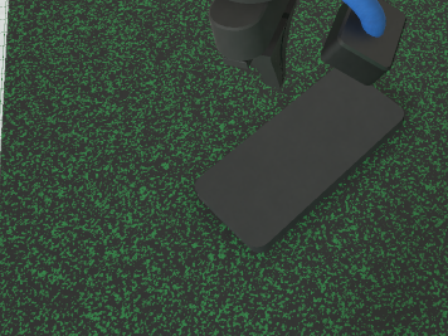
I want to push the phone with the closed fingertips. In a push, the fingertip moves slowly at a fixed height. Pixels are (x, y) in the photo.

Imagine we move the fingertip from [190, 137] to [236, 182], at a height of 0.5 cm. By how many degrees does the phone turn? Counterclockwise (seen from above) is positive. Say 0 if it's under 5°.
14
